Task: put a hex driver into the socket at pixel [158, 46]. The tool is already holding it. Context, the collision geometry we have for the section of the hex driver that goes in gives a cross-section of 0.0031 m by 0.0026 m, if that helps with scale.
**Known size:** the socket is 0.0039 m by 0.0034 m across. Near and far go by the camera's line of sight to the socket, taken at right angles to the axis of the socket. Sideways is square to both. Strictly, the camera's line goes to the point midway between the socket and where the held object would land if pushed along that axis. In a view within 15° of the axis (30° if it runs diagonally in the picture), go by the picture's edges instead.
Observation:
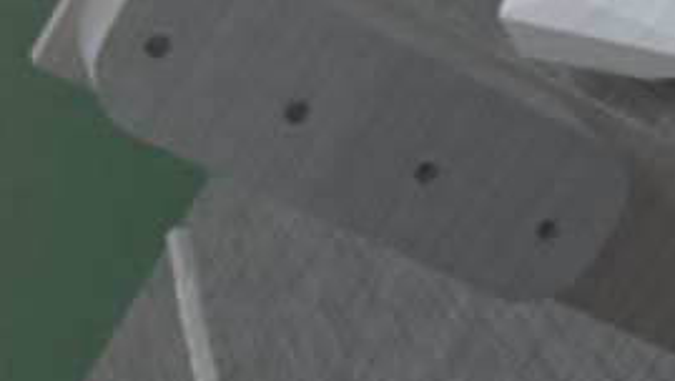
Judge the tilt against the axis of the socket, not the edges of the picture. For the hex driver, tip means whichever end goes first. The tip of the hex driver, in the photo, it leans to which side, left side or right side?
right

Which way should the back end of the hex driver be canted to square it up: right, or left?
It should be canted right.

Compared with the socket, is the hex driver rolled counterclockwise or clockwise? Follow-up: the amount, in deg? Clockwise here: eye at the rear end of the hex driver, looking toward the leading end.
Unclear from this view: somewhere between 27° clockwise and 2° counterclockwise. I'd look again from closer, or from another side.

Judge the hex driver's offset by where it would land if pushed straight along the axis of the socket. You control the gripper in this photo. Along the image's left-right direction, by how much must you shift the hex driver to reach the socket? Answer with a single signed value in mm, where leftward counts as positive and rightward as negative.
-6.9 mm

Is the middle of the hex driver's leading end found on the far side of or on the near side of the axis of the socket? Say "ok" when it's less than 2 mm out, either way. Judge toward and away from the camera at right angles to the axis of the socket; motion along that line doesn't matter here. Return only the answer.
Far side
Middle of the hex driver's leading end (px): (178, 236)
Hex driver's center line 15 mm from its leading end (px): (195, 310)
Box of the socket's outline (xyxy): [144, 34, 171, 58]
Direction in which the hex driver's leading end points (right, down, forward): [-0.11, -0.38, 0.92]
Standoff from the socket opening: 2.86 cm
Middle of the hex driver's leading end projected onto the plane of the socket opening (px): (138, 133)
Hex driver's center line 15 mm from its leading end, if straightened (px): (205, 304)
